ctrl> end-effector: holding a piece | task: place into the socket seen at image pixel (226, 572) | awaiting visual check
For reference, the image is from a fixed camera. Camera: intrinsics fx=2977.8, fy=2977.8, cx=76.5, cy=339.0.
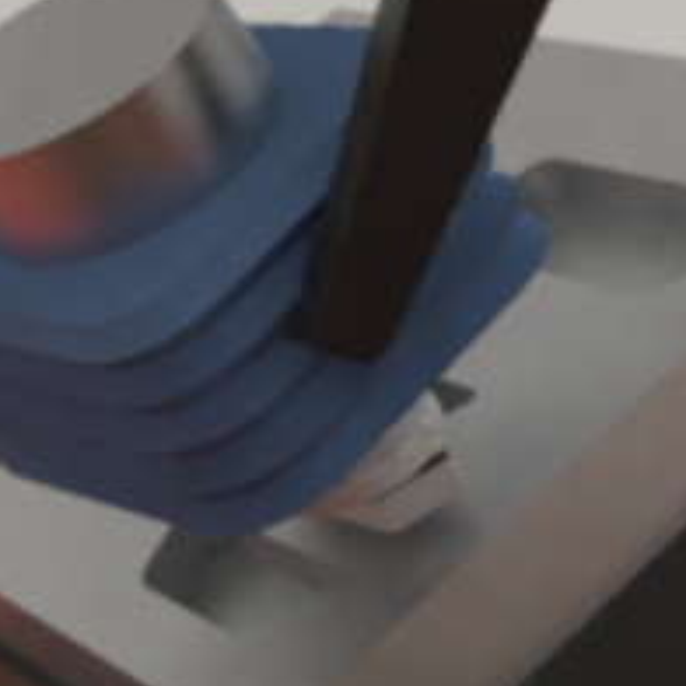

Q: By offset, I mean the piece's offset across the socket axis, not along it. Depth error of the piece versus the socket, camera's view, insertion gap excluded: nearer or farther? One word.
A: nearer

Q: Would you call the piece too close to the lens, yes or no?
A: Yes

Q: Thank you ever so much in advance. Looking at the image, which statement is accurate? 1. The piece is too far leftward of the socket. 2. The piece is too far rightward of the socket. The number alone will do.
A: 2

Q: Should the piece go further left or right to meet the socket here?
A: left

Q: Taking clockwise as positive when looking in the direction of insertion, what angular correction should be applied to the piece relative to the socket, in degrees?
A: 6°

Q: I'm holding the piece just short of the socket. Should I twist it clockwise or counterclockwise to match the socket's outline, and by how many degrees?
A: Clockwise, 6 degrees.
